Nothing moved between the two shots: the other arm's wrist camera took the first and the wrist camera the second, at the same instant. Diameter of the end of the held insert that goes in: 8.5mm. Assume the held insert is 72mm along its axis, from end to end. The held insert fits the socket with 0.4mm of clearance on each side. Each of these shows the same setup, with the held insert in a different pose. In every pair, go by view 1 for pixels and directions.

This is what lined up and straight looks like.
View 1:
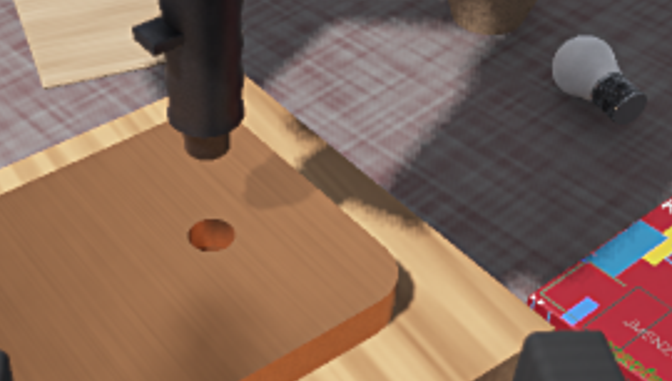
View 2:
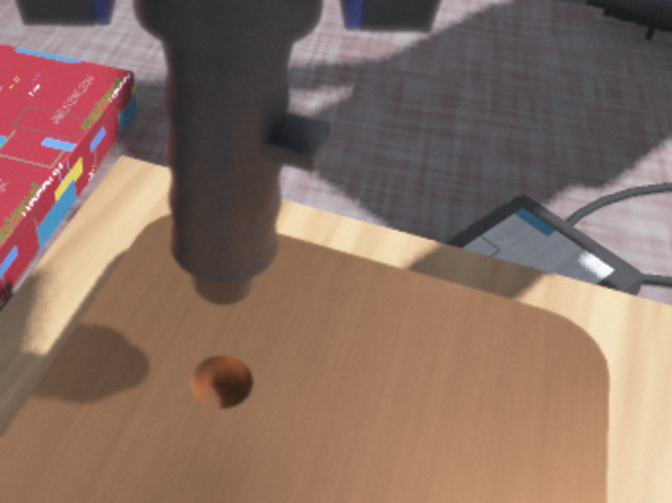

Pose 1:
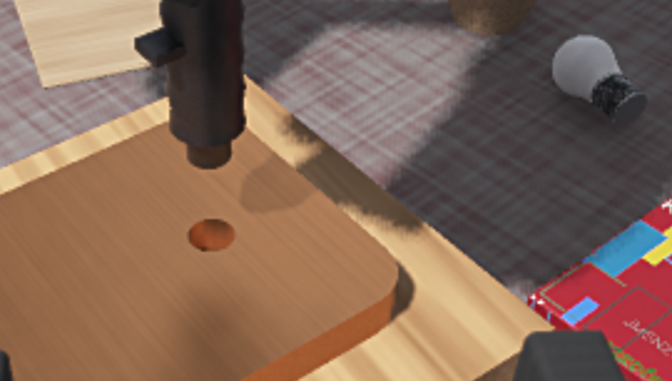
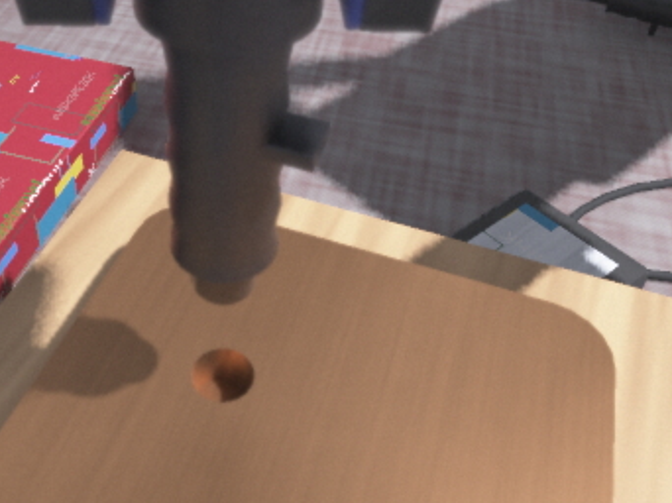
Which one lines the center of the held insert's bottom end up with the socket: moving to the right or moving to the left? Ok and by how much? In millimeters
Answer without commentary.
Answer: 0 mm
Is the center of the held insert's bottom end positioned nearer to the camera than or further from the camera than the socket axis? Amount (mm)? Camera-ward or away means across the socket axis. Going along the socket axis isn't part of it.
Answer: 0 mm
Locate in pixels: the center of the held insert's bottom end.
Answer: (209, 155)
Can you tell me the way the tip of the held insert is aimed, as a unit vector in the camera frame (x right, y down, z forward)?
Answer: [0.03, 0.69, 0.72]

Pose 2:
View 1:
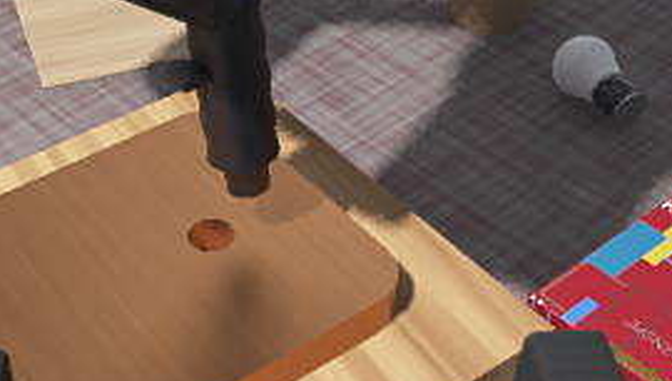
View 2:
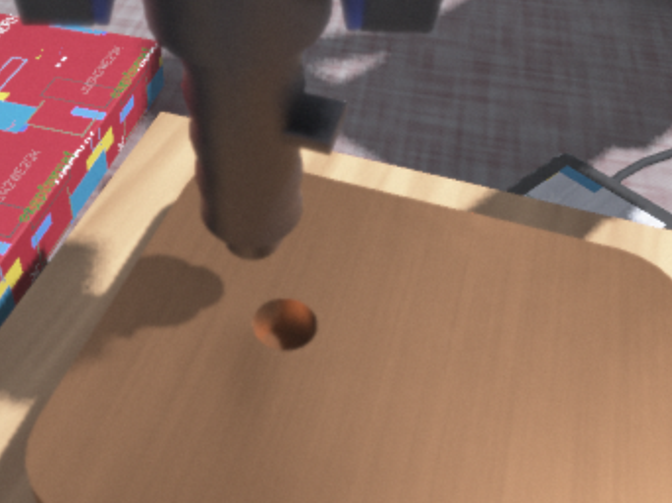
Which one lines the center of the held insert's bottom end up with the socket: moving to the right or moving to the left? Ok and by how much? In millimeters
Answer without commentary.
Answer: Left, 7 mm
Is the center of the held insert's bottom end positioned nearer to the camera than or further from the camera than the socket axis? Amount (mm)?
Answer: Further, 1 mm
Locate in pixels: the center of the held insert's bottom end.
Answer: (248, 186)
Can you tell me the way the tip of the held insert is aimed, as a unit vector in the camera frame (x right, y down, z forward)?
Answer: [0.15, 0.78, 0.61]
